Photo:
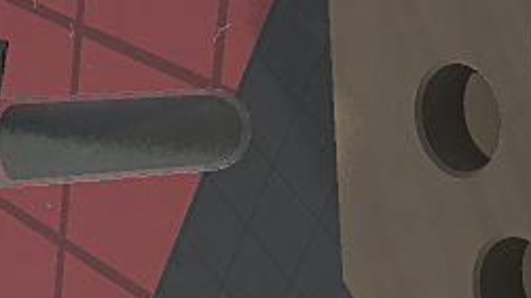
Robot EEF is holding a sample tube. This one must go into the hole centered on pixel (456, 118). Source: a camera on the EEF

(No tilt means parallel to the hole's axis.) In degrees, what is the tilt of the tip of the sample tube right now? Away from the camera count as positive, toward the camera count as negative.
-4°

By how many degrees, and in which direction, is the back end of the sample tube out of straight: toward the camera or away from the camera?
4°, away from the camera

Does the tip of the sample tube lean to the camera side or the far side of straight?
It leans to the camera side, by 4°.

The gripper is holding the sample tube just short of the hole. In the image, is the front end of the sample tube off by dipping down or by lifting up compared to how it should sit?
down

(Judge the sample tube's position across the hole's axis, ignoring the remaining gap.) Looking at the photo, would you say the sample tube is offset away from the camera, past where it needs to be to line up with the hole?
Yes

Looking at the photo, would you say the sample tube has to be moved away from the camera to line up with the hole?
No

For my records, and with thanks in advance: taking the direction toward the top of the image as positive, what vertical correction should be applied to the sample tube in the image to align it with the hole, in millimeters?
-2.6 mm
